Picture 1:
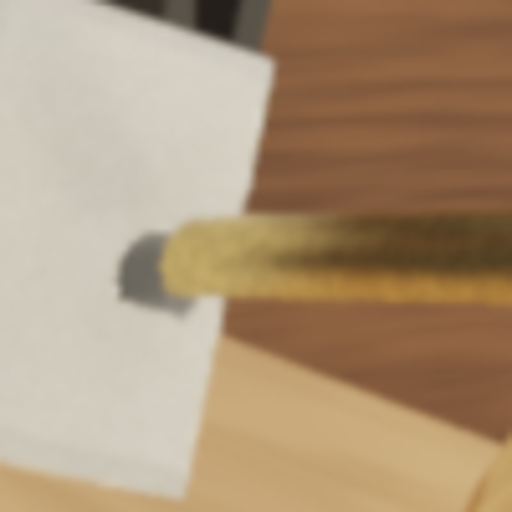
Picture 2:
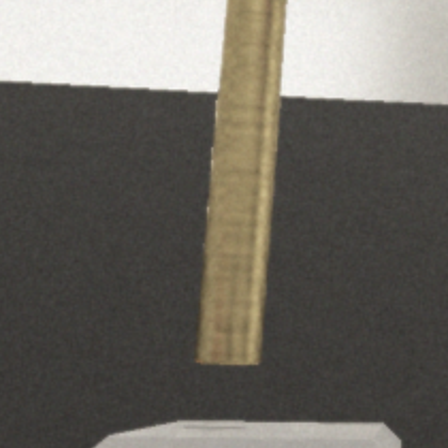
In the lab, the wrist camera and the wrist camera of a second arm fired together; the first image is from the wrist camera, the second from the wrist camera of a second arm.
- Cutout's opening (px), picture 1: (160, 280)
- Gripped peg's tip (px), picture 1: (200, 266)
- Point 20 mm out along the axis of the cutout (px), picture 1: (334, 291)
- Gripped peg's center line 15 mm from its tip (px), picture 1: (333, 267)
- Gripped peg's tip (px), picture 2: (227, 363)
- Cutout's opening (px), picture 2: (208, 427)
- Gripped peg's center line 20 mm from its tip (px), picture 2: (241, 190)
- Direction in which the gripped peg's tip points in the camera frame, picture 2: [-0.04, 0.96, -0.28]
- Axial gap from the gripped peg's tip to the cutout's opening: 0.007 m
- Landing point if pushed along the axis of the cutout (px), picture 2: (223, 428)
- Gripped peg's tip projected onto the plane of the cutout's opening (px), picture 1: (143, 263)
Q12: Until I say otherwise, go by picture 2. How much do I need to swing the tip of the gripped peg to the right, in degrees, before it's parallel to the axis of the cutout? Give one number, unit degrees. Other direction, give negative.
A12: 1.0
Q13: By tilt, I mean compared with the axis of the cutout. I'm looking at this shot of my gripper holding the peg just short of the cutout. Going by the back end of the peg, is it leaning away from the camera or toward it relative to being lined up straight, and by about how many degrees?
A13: Toward the camera, 1.7°
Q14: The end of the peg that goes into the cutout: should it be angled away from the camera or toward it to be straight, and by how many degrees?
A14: Toward the camera, 1.7°
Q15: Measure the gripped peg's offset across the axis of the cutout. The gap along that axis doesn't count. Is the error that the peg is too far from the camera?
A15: No
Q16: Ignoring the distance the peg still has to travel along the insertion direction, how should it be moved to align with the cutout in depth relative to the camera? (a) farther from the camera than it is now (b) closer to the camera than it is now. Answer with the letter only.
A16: a
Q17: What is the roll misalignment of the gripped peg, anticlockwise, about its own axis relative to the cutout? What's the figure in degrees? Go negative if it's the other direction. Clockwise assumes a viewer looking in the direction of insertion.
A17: 13.1
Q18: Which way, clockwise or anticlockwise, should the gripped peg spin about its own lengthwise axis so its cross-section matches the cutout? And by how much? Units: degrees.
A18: Clockwise, 13.1°
